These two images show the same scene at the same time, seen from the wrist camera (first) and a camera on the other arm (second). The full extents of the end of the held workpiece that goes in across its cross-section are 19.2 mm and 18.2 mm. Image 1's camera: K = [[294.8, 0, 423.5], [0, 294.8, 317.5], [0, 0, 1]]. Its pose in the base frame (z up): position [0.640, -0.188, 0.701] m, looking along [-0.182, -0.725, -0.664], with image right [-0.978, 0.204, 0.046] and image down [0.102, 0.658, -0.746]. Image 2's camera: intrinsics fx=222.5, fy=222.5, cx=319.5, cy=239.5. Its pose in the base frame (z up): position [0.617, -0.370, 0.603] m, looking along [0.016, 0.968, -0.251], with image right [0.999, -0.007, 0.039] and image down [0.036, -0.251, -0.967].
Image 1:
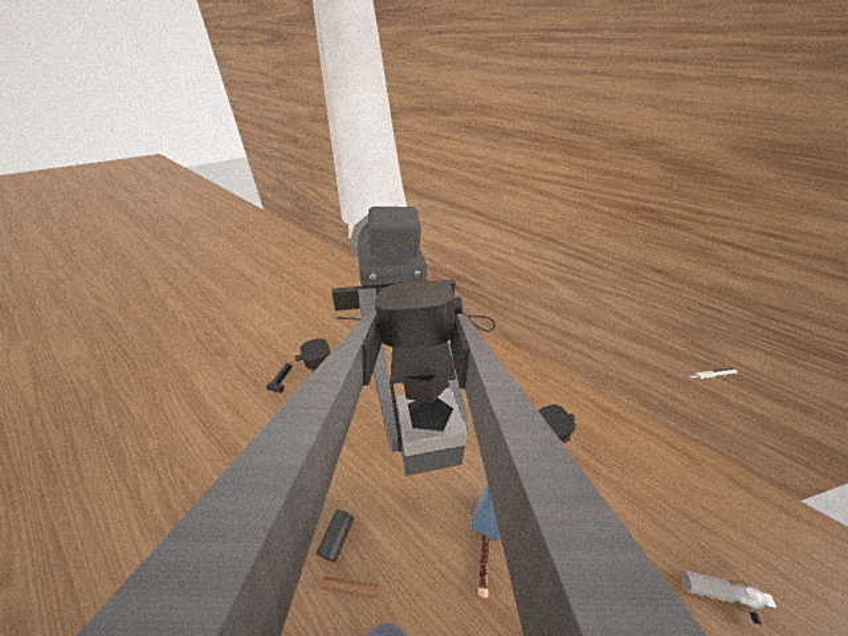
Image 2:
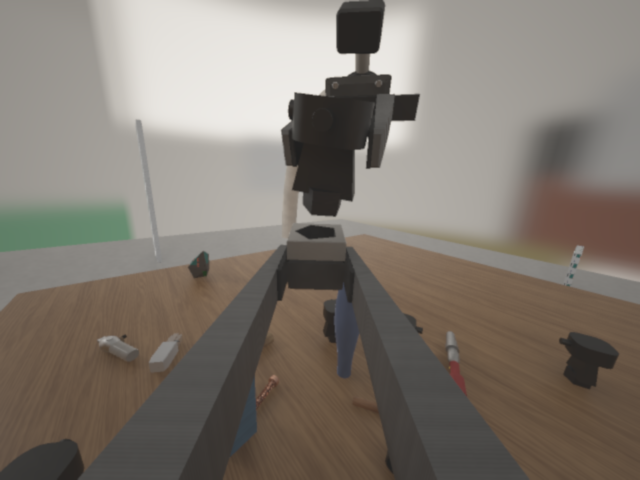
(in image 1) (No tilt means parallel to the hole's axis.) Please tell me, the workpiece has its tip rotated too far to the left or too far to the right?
Too far to the right.
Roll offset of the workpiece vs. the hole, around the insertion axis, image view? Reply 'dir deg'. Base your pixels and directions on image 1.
cw 12.4
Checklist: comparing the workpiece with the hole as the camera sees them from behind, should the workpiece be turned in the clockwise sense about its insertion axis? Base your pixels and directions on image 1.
No
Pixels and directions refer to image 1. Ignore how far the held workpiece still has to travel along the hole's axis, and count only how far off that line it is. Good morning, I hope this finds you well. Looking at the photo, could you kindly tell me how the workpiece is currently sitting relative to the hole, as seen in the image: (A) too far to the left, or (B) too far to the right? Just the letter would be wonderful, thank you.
A
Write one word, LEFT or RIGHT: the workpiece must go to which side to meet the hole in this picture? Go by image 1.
RIGHT
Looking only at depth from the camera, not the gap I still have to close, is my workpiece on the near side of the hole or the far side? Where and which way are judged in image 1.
It's on the far side.
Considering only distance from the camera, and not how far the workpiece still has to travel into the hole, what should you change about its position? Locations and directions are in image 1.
Move it closer to the camera
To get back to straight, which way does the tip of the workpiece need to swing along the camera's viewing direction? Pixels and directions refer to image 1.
Away from the camera
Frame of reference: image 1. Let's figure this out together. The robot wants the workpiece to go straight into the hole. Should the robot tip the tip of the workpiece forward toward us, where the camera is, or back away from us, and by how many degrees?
Back away from us, 8.6 degrees.
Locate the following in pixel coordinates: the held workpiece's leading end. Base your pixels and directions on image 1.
(424, 389)
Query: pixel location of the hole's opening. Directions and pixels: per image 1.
(429, 412)
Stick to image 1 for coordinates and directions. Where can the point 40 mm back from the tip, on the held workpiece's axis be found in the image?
(415, 307)
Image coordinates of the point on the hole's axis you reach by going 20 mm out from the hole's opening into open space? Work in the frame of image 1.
(431, 381)
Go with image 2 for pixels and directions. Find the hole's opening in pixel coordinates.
(316, 231)
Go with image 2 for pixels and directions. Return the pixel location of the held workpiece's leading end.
(322, 208)
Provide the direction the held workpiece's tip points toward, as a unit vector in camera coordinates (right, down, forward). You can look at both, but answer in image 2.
[-0.11, 0.84, 0.53]
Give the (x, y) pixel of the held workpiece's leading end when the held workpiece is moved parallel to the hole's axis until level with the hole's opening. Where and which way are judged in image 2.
(321, 233)
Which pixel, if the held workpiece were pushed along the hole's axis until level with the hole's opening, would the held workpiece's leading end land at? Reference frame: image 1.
(424, 408)
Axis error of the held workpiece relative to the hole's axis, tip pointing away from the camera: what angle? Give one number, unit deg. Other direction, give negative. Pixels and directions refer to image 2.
+10.0
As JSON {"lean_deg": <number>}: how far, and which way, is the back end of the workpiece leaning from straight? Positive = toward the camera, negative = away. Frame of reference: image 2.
{"lean_deg": 10.0}
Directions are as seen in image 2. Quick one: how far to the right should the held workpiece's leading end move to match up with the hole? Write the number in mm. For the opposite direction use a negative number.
-2.1
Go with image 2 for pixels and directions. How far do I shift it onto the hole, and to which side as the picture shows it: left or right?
2.1 mm to the left
